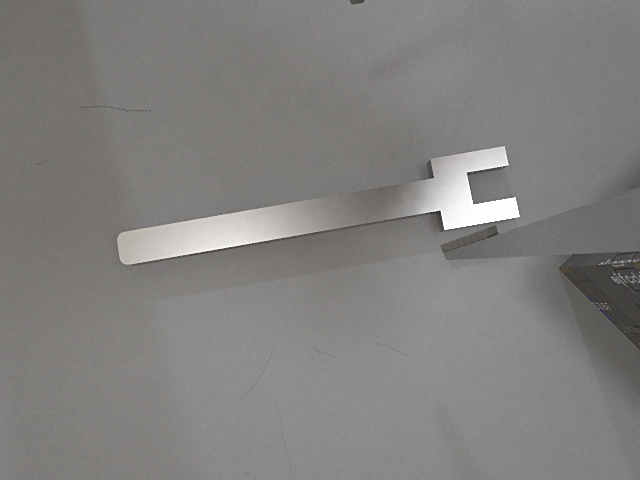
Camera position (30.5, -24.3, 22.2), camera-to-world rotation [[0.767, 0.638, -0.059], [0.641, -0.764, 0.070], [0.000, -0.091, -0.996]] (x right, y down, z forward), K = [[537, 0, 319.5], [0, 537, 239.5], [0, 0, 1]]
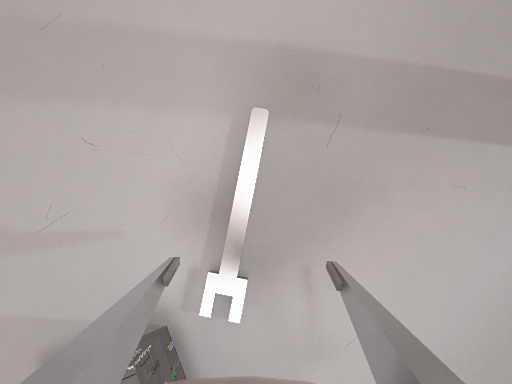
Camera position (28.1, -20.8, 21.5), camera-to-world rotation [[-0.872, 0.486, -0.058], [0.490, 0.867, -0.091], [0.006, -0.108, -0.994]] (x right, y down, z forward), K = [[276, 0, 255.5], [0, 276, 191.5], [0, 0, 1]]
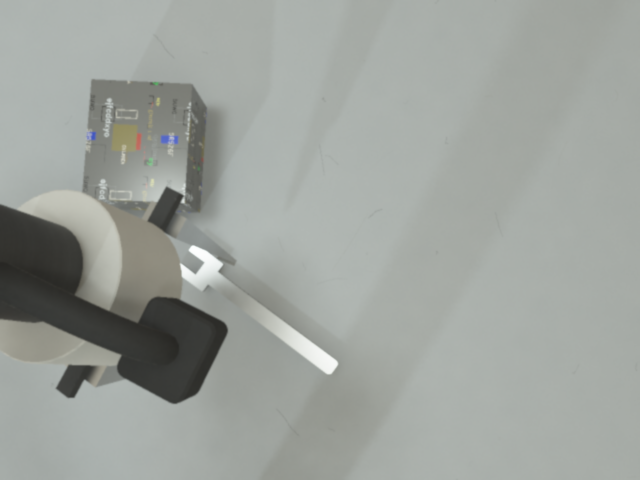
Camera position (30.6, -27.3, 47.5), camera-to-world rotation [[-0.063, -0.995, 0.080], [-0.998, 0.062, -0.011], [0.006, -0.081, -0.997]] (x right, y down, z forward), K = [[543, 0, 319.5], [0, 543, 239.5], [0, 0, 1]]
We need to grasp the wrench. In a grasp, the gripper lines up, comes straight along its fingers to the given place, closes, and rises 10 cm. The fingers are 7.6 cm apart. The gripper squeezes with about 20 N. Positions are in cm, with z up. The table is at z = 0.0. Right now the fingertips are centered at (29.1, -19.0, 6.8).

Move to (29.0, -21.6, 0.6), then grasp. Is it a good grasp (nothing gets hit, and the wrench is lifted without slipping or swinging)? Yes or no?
Yes

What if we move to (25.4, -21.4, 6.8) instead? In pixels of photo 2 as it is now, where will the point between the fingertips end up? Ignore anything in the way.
(292, 189)

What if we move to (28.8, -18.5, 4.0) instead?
(262, 259)

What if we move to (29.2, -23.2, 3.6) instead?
(222, 199)

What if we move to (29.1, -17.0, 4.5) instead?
(270, 288)

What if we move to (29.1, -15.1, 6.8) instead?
(291, 331)

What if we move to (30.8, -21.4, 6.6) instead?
(205, 237)
